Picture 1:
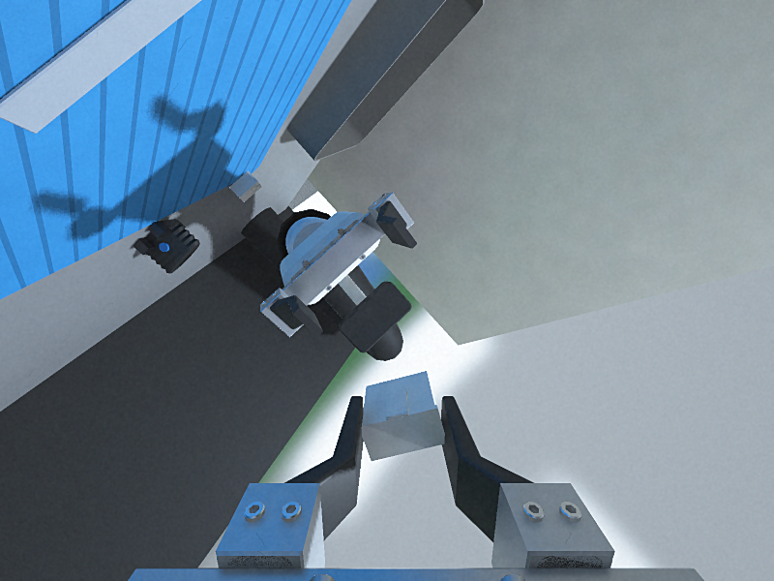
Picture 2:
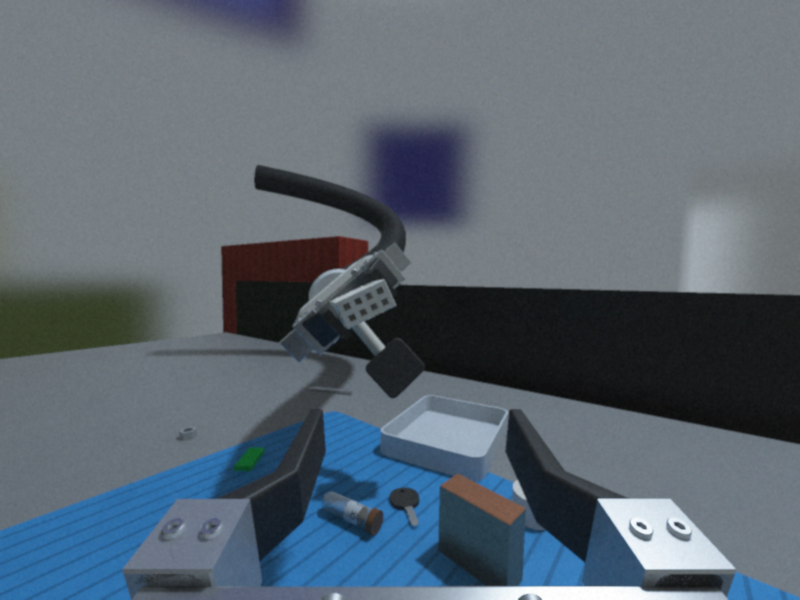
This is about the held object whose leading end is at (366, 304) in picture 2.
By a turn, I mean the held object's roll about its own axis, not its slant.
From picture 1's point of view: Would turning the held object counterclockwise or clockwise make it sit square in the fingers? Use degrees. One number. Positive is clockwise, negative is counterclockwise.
16
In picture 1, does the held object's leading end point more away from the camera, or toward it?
away
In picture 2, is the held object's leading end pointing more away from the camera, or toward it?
toward
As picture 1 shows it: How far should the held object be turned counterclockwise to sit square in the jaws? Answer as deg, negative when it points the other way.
-16
